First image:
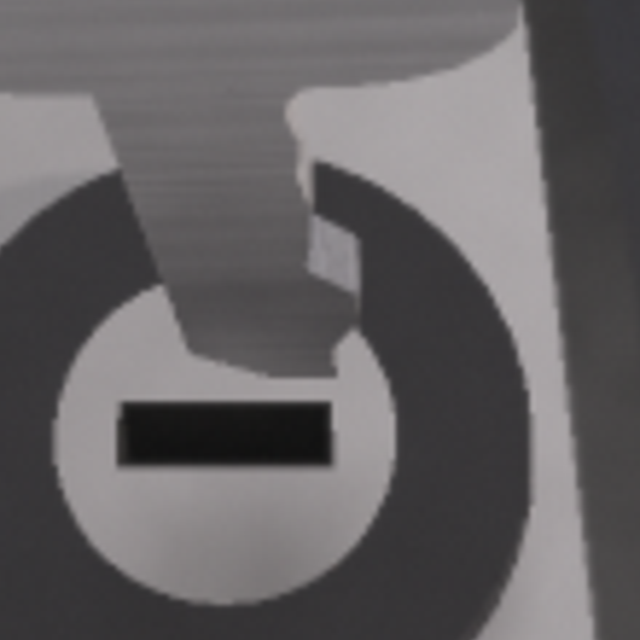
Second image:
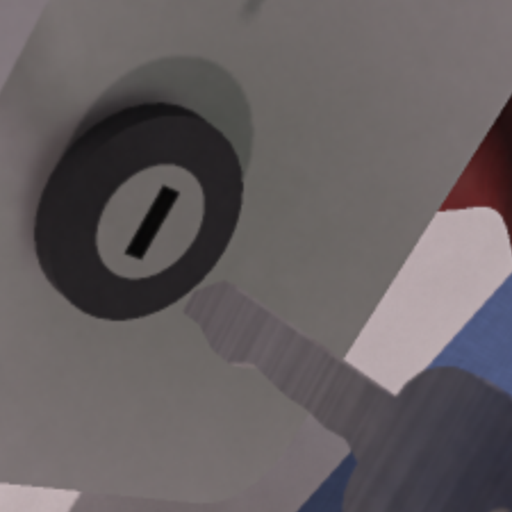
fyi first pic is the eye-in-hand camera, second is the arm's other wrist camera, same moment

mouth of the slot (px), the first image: x=225, y=434
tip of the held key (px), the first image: x=305, y=349
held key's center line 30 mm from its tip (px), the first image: x=210, y=40
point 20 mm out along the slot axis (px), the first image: x=197, y=262
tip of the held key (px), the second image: x=194, y=304
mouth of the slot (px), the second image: x=151, y=222
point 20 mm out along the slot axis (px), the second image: x=261, y=315
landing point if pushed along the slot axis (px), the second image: x=132, y=250
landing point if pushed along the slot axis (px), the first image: x=315, y=446

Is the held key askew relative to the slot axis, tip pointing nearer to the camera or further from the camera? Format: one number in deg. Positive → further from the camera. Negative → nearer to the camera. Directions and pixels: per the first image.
-1

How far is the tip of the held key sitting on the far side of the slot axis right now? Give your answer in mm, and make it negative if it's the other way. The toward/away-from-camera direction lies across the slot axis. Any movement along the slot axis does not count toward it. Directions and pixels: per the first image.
-1

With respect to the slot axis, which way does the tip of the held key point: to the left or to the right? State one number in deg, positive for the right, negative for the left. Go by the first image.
4

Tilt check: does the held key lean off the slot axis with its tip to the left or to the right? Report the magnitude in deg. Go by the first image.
right, 4°
